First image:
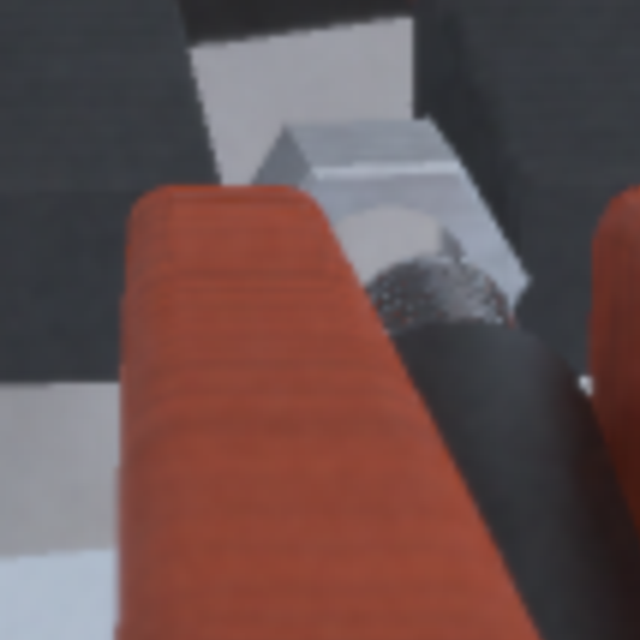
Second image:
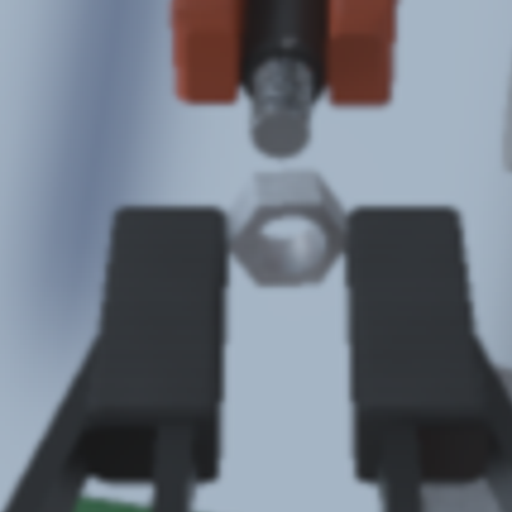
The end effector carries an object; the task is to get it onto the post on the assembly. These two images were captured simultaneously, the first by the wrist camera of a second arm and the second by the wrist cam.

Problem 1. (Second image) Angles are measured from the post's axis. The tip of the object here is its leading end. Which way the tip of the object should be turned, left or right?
It should be turned to the right.
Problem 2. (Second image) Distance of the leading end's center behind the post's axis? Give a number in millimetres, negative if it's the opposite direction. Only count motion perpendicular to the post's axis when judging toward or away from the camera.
2.0
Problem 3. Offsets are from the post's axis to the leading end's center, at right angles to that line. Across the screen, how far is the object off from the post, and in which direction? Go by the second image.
0.8 mm to the right
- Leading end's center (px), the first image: (383,290)
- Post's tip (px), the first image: (429,330)
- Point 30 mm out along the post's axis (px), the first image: (352,52)
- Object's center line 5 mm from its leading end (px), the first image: (355,241)
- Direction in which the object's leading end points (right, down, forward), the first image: [0.12, 0.23, -0.97]
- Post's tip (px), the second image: (280,136)
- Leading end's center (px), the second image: (284,210)
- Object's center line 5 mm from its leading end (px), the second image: (289,245)
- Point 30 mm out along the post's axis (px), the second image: (267,353)
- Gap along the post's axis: 8.7 mm
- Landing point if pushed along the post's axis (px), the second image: (287,153)
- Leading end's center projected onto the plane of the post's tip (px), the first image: (408,384)
